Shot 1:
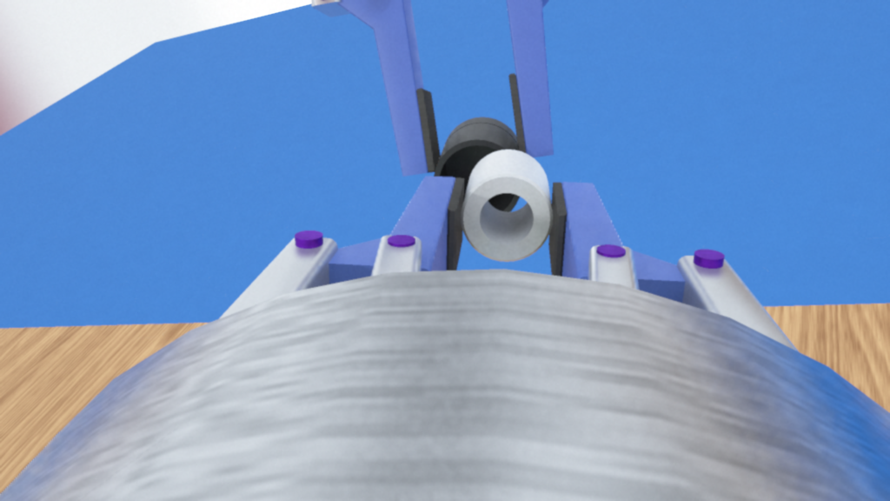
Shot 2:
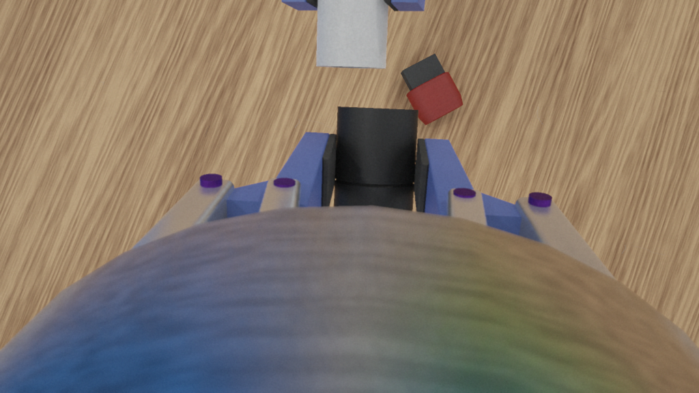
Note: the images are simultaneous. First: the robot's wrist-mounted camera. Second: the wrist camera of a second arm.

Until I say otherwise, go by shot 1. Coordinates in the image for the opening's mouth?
[477, 183]
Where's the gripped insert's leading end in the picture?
[508, 189]
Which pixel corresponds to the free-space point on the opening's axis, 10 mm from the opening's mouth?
[475, 194]
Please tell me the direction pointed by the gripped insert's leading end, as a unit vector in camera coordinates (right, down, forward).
[0.09, -0.31, 0.95]
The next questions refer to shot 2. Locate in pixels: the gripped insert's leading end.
[350, 67]
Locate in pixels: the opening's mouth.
[378, 108]
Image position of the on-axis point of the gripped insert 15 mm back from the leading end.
[352, 11]
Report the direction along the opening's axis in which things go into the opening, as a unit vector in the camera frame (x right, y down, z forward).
[-0.04, 0.99, 0.14]
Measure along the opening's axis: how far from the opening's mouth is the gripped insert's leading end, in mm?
10.9 mm
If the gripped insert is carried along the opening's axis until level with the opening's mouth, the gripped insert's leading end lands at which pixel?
[349, 107]
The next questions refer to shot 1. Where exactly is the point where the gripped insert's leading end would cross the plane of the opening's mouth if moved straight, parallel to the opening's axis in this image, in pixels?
[508, 177]
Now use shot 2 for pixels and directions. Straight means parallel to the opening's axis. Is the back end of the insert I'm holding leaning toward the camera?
Yes.
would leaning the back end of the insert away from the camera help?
yes
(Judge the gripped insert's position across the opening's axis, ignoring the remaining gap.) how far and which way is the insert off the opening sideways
8.1 mm left
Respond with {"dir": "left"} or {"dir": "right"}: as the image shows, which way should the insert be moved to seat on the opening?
{"dir": "right"}
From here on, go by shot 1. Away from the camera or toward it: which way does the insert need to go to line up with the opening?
away
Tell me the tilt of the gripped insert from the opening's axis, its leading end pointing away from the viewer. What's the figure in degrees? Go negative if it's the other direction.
2.4
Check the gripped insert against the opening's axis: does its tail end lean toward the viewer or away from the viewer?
Toward
